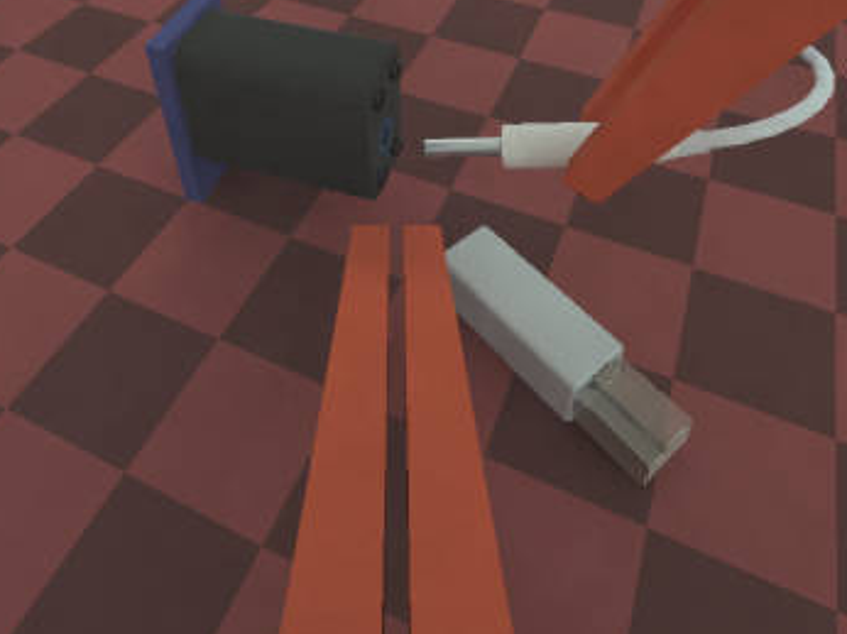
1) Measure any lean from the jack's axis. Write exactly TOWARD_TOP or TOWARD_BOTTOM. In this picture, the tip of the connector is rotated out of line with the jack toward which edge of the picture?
TOWARD_BOTTOM
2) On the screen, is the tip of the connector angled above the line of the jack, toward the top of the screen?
No
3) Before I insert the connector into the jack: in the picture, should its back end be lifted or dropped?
Dropped
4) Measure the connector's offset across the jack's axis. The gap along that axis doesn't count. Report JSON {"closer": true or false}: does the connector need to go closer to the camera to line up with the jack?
{"closer": true}
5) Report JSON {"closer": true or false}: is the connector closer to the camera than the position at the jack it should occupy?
{"closer": false}
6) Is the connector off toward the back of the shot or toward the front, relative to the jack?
Toward the back
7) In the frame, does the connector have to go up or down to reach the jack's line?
It has to go up in the frame.
